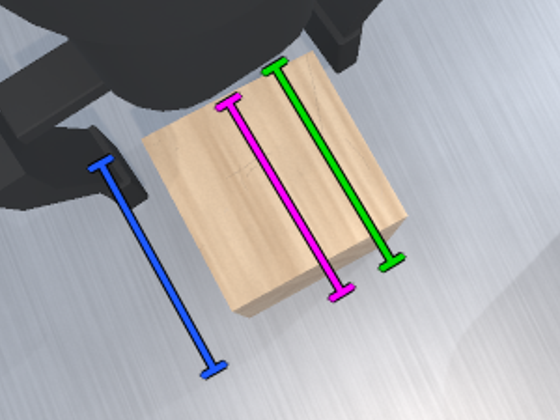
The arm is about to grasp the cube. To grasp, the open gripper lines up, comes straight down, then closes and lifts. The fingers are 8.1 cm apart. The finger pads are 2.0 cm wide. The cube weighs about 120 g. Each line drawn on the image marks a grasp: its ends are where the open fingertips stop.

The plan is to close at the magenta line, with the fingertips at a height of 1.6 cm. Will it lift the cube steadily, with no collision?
Yes
